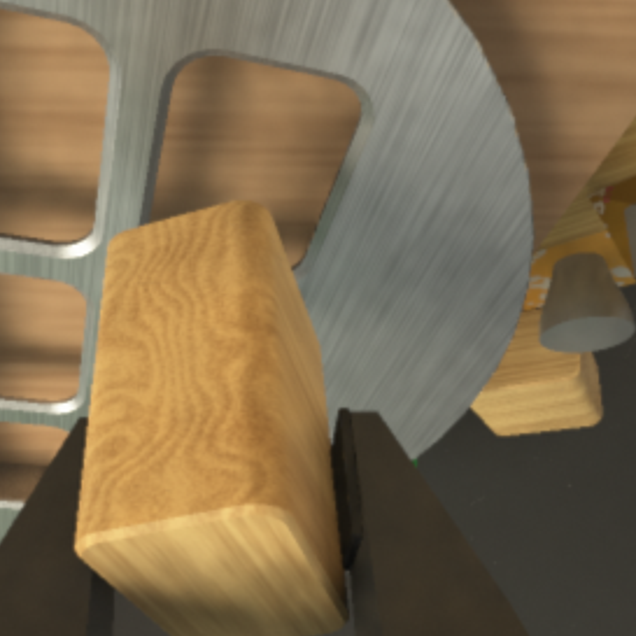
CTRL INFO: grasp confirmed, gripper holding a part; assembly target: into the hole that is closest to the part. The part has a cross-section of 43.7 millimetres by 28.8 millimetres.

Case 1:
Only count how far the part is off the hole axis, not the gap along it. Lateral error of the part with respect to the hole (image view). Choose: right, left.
Left
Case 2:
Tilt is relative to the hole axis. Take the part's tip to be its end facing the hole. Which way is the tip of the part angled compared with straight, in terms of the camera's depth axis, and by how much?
Away from the camera, 2.6°
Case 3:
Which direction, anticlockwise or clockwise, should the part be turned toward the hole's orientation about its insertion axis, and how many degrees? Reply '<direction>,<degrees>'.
clockwise,31.1
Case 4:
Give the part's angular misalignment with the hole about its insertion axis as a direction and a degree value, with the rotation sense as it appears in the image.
anticlockwise 31.1 deg
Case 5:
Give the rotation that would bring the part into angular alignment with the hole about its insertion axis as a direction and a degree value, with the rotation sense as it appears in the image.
clockwise 31.1 deg
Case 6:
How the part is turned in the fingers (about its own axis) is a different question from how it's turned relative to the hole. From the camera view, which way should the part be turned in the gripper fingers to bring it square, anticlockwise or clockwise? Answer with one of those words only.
clockwise
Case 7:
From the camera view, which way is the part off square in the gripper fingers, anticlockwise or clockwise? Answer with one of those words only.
anticlockwise
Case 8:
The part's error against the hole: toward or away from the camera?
Away
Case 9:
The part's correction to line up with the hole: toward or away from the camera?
Toward
